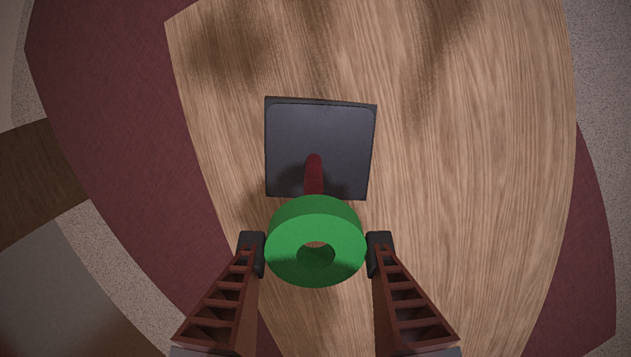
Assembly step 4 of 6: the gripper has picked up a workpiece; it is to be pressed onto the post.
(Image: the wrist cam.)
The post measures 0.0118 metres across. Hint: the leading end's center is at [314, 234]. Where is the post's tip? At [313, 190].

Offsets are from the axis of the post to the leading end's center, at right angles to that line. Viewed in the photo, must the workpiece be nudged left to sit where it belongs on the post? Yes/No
Yes

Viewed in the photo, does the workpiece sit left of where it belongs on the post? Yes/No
No

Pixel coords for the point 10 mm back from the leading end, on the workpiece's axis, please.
[315, 249]

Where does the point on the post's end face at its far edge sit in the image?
[313, 199]

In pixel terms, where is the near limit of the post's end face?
[313, 181]

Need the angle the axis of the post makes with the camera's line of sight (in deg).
25 deg

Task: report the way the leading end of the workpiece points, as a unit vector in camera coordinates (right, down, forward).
[-0.03, -0.46, 0.89]

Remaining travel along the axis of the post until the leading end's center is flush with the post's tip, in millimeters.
44.6 mm

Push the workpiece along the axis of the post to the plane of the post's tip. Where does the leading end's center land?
[314, 190]
